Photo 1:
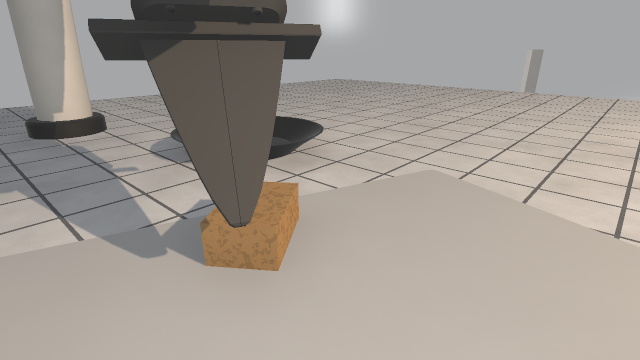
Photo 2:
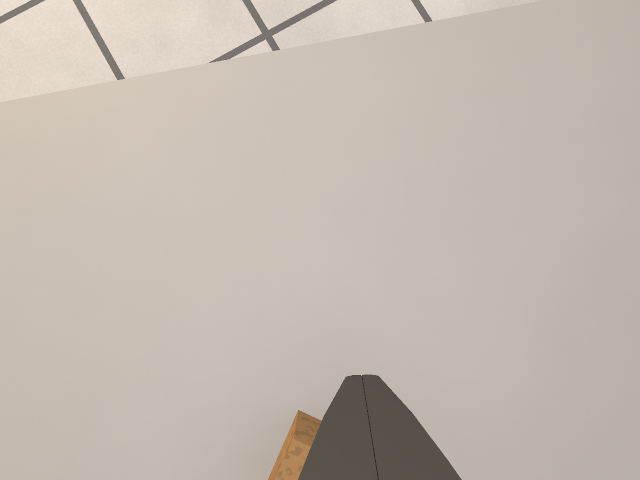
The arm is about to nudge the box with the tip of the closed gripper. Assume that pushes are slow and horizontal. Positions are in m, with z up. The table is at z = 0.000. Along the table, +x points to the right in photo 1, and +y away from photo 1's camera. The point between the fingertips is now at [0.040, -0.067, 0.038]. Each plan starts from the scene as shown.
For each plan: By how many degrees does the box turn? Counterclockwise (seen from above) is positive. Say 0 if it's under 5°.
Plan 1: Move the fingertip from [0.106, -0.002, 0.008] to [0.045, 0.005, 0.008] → 36
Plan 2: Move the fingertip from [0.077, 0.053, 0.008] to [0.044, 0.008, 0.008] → 0
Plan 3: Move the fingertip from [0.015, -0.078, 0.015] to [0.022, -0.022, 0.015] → -16
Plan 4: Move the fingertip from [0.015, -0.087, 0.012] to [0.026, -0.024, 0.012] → -6
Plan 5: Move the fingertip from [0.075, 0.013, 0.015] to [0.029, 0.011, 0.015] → 46
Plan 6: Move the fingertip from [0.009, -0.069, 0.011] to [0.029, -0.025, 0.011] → 0
